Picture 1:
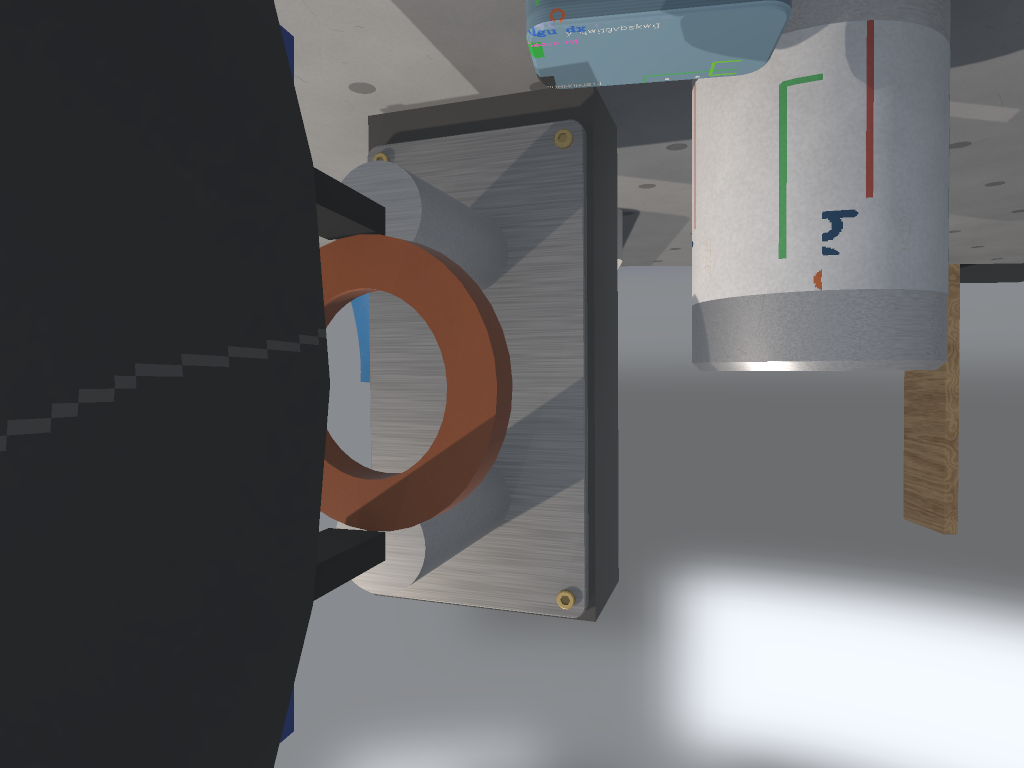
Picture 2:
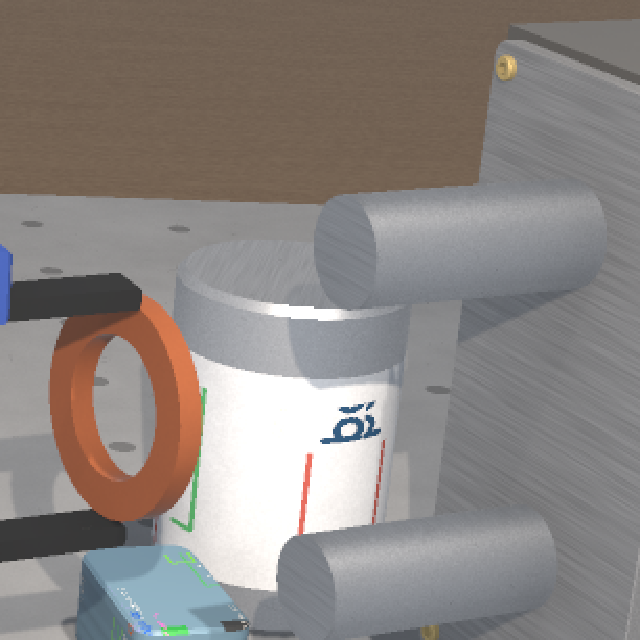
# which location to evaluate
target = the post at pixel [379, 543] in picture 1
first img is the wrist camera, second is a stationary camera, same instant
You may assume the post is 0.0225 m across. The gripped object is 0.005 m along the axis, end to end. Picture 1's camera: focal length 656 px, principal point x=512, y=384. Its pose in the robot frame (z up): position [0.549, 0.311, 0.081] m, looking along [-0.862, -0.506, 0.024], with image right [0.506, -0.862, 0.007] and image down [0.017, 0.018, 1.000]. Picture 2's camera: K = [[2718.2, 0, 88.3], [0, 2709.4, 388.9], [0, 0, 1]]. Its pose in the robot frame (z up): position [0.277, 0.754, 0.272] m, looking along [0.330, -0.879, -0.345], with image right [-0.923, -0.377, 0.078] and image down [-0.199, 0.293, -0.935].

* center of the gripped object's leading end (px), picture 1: x=385, y=382
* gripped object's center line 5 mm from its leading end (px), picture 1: x=365, y=384
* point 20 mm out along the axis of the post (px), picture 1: x=324, y=570
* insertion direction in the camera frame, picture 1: [0.33, -0.02, 0.94]
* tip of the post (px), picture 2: x=344, y=252
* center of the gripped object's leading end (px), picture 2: x=134, y=404
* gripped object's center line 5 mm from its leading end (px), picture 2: x=114, y=407
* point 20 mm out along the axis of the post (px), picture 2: x=256, y=259
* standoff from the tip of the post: 32 mm
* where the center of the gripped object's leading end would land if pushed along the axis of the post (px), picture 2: x=271, y=389
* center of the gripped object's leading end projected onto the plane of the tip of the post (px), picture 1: x=463, y=379
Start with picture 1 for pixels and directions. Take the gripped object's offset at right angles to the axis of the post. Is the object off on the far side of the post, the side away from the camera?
No
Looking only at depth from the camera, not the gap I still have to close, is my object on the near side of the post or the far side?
It's on the near side.
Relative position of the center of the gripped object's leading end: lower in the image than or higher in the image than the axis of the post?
higher
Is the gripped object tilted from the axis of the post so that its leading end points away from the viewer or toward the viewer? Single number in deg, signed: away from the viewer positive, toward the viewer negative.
-6.5
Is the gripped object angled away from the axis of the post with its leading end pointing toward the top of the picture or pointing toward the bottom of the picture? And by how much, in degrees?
0.6 deg up
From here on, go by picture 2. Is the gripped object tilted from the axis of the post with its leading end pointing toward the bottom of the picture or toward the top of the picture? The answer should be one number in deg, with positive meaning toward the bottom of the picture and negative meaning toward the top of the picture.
0.1
